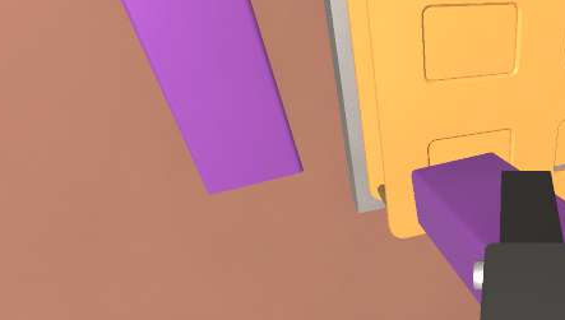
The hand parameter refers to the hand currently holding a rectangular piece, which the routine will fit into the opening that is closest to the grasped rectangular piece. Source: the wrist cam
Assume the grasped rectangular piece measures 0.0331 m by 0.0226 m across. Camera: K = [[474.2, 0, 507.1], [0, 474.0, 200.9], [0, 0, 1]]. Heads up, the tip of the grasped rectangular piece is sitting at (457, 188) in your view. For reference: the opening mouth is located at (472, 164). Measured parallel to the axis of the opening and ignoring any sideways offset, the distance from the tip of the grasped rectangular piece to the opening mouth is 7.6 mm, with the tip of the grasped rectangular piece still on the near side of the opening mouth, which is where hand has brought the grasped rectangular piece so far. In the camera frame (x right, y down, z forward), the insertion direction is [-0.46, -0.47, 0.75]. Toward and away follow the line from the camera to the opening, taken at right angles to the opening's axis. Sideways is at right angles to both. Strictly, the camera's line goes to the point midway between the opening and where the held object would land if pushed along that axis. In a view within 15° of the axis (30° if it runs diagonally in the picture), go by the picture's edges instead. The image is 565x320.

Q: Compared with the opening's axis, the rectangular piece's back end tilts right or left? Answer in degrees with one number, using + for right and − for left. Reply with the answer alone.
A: 4

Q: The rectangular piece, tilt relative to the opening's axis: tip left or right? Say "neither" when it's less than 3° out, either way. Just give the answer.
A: Left

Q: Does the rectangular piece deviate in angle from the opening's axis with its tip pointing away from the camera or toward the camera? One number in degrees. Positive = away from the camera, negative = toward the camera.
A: 5

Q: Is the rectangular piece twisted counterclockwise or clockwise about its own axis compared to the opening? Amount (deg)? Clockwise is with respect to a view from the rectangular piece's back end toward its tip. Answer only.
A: 3° counterclockwise

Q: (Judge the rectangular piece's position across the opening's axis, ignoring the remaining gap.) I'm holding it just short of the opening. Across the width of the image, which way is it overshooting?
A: To the left.
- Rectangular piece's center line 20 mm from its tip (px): (479, 209)
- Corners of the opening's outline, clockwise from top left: (429, 142), (513, 129), (510, 182), (432, 199)
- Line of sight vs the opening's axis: 35°
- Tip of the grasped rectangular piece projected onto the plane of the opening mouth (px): (449, 179)
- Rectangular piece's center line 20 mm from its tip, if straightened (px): (479, 215)
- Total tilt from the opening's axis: 6°
